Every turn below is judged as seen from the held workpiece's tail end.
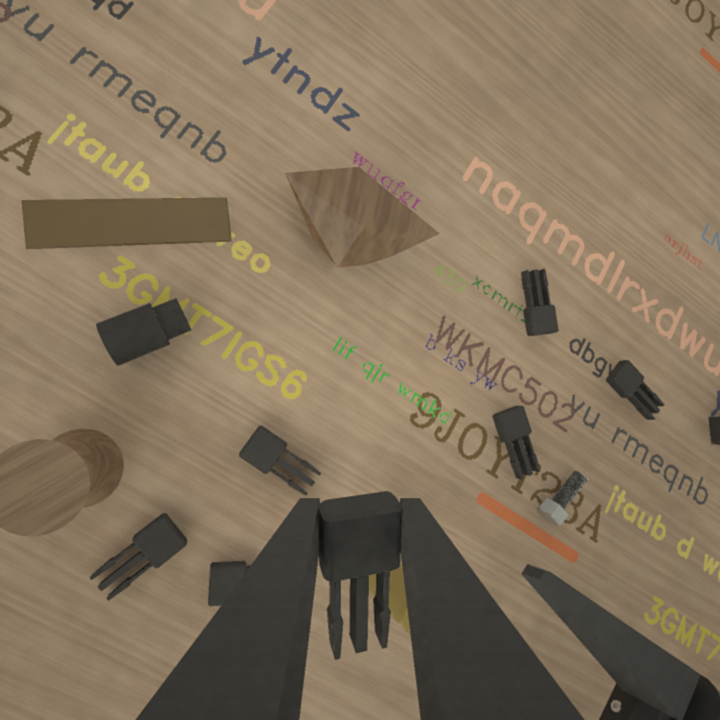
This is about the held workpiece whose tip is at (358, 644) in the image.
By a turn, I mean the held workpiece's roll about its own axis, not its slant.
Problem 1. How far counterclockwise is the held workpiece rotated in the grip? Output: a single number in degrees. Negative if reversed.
+17
